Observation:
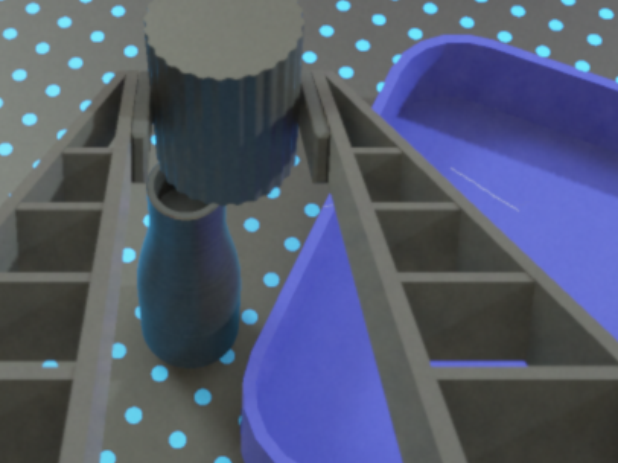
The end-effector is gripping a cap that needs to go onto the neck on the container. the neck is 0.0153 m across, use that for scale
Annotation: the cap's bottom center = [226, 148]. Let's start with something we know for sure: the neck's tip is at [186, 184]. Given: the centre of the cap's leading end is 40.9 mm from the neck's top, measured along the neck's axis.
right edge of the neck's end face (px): [226, 184]
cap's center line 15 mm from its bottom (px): [225, 81]
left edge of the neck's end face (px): [146, 184]
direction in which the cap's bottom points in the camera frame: [0.04, 0.67, 0.74]
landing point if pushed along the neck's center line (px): [223, 281]

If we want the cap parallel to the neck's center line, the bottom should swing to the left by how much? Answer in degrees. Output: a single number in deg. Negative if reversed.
+1

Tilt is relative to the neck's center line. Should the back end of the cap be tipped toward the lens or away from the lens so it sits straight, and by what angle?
Toward the lens, 3°

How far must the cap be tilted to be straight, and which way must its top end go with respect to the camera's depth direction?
3 degrees, top end toward the camera

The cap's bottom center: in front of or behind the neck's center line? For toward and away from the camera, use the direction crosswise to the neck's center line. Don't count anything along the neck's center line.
in front

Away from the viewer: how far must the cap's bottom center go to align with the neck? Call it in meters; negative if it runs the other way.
+0.021
